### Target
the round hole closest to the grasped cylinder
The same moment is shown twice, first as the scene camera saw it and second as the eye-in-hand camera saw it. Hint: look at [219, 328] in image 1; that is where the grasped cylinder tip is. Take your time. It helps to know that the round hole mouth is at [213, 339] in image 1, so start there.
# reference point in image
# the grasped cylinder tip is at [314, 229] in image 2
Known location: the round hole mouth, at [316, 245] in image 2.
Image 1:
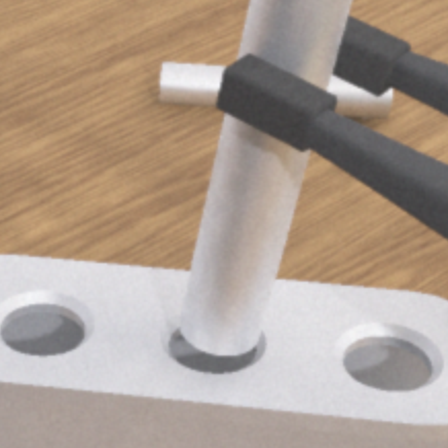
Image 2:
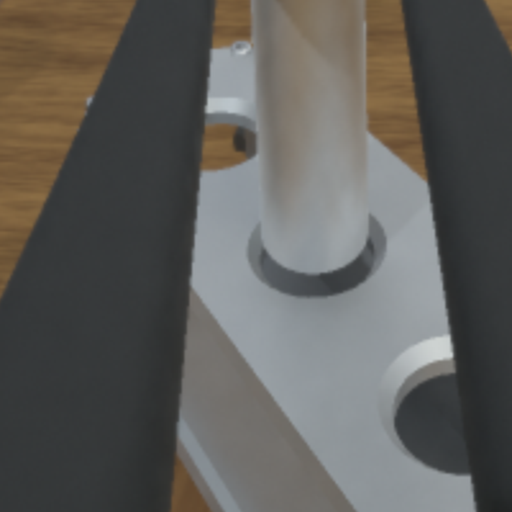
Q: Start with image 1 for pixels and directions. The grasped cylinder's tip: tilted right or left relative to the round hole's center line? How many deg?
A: left, 6°
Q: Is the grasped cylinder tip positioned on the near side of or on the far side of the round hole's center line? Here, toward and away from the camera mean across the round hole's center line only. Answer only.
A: near side
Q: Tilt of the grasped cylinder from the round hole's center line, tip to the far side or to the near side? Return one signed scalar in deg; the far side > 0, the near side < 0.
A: 2
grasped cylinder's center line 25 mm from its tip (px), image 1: [244, 225]
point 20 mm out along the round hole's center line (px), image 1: [222, 256]
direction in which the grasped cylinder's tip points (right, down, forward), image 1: [-0.09, 0.71, 0.70]
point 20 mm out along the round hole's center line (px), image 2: [309, 121]
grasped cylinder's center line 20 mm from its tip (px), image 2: [311, 113]
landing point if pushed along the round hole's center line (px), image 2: [316, 250]
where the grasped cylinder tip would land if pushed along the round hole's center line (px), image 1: [217, 342]
